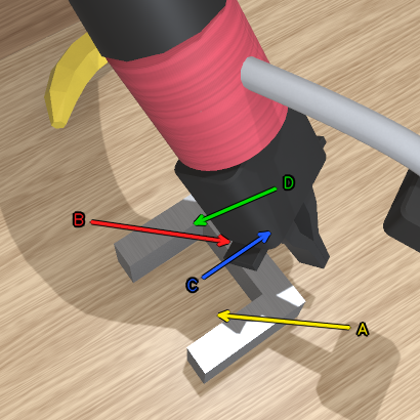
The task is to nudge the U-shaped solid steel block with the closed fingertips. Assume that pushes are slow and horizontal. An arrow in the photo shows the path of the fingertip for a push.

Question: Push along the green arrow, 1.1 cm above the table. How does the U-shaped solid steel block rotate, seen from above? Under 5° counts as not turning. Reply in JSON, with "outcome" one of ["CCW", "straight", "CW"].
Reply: {"outcome": "CCW"}
